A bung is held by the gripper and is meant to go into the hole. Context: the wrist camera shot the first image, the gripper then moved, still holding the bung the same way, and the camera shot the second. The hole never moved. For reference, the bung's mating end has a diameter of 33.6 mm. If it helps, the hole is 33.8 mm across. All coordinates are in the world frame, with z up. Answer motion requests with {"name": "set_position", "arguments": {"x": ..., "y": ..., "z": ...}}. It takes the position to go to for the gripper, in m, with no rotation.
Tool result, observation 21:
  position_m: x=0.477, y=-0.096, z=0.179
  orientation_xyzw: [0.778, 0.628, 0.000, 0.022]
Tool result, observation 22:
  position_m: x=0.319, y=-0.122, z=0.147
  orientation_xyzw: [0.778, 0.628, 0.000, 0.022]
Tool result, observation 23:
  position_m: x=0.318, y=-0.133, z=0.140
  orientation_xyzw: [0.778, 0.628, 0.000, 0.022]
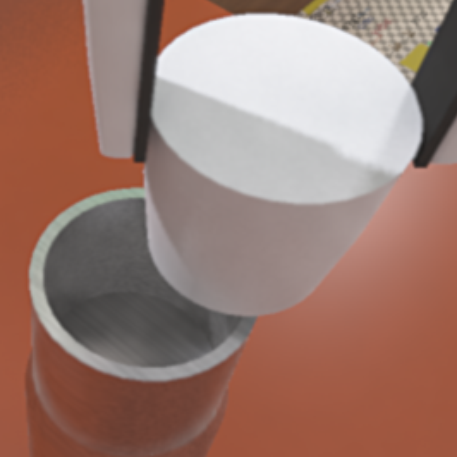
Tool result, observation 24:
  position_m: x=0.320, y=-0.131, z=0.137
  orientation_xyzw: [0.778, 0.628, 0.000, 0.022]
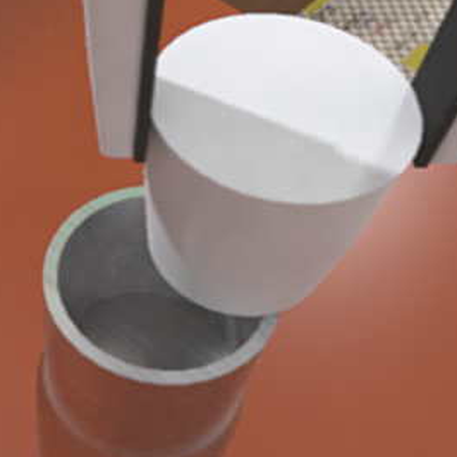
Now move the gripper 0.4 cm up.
{"name": "set_position", "arguments": {"x": 0.320, "y": -0.131, "z": 0.141}}

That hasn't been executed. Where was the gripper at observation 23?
x=0.318, y=-0.133, z=0.140
